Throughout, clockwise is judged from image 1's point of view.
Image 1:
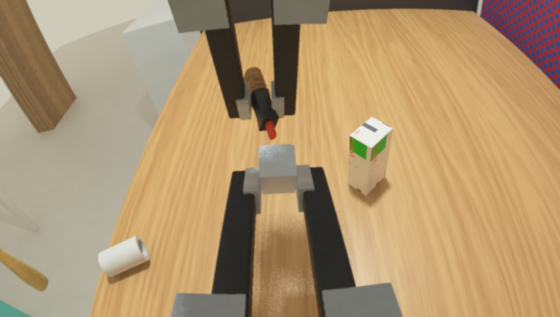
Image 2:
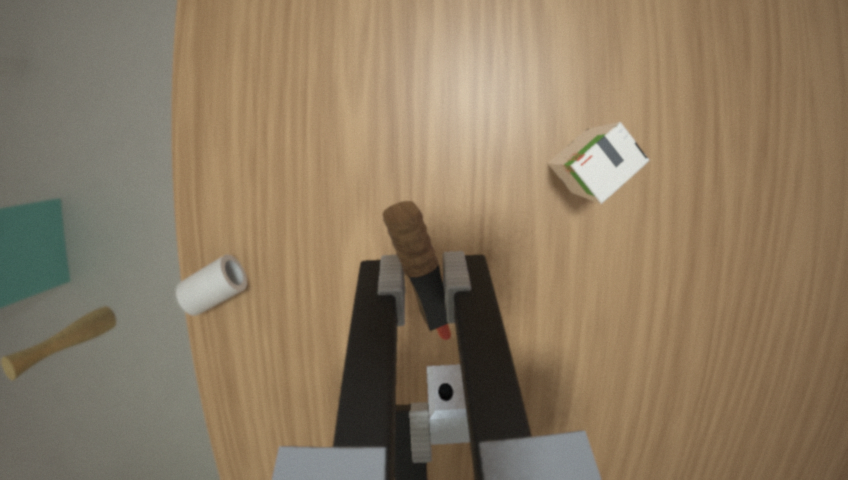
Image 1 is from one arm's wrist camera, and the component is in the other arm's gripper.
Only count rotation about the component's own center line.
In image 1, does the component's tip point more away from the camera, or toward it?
toward

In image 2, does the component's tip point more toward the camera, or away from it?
away

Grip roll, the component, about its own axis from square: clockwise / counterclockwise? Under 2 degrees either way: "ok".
clockwise
